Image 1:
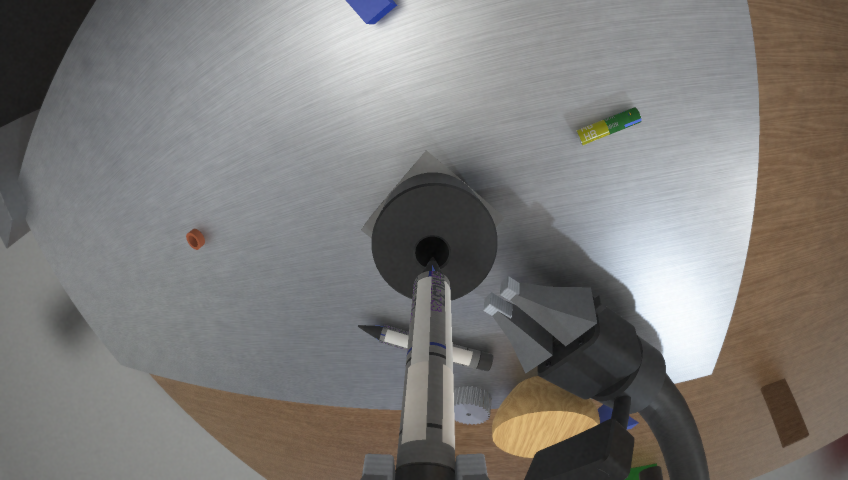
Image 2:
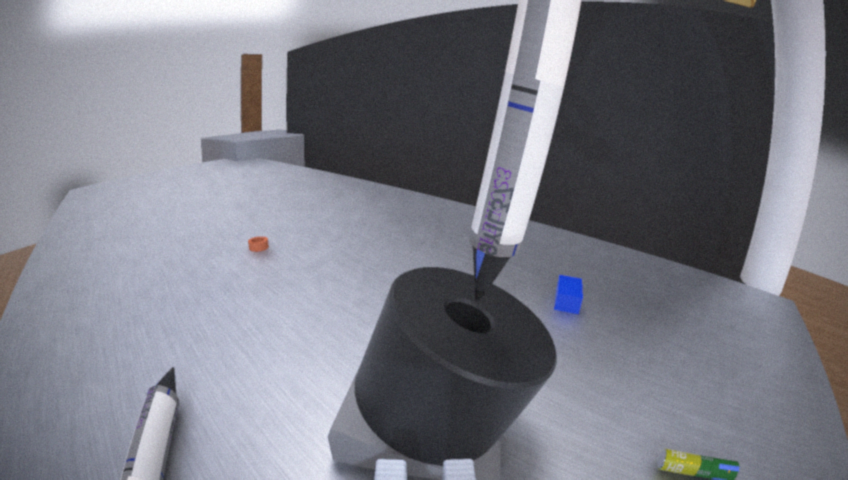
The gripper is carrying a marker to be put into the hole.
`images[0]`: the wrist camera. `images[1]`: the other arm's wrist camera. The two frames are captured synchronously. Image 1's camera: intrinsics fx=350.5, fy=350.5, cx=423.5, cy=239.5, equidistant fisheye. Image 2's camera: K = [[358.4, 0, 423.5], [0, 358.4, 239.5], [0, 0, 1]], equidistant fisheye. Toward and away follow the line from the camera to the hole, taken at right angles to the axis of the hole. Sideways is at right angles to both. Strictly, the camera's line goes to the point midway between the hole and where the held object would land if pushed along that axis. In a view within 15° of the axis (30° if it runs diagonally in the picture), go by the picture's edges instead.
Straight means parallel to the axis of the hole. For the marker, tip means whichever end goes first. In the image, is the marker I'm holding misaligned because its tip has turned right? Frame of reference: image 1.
Yes
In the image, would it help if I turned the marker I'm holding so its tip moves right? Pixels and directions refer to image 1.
No
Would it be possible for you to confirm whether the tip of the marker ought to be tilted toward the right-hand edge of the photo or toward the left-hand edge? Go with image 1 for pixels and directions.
It ought to be tilted toward the left-hand edge.
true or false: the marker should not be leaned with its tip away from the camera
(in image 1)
false
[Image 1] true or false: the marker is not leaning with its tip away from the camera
true
